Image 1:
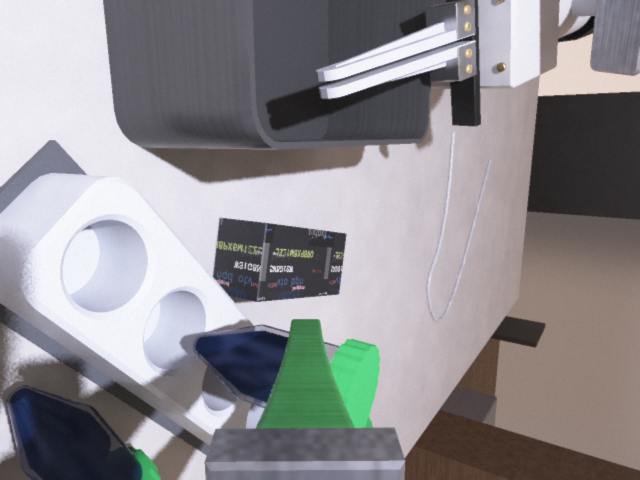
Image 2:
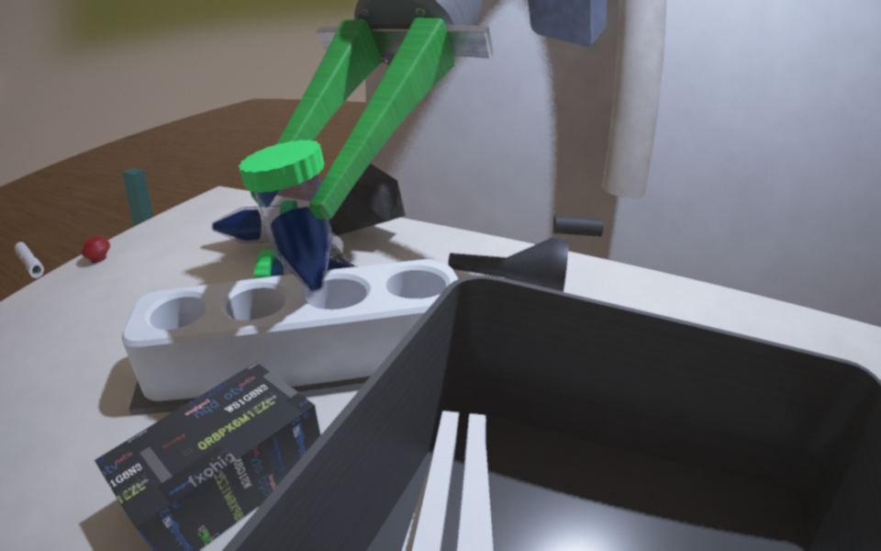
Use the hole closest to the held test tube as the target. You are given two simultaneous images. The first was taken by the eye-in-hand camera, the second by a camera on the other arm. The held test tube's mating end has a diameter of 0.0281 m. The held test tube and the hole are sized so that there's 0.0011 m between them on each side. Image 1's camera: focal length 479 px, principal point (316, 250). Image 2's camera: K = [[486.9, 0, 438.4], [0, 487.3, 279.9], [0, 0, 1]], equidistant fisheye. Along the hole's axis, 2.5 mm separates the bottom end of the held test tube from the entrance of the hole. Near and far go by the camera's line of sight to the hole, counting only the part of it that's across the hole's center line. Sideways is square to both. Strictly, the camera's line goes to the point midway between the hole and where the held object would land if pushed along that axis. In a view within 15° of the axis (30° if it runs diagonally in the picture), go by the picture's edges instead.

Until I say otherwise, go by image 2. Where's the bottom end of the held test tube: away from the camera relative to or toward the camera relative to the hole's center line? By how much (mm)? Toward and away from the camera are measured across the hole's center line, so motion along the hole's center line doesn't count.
Toward, 0.4 mm
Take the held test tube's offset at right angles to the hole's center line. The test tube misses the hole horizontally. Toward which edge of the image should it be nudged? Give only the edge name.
right
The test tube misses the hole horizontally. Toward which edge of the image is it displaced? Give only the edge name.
left
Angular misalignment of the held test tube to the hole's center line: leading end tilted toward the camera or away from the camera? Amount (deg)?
Away, 2.6 deg
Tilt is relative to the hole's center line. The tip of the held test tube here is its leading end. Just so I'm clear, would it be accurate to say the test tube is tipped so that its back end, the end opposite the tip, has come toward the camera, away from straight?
Yes
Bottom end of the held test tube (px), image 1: (198, 343)
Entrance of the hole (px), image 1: (180, 330)
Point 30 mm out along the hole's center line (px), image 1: (240, 349)
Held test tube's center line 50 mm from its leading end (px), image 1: (314, 381)
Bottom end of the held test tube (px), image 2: (316, 288)
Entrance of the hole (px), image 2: (335, 290)
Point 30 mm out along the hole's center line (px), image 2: (330, 233)
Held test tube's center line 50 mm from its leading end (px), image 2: (289, 193)
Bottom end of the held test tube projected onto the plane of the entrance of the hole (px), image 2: (316, 292)
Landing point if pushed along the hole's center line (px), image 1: (194, 342)
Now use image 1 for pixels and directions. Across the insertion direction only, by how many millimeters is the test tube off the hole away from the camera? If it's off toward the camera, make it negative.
+8.9 mm
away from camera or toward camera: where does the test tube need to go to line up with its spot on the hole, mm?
toward camera, 8.9 mm
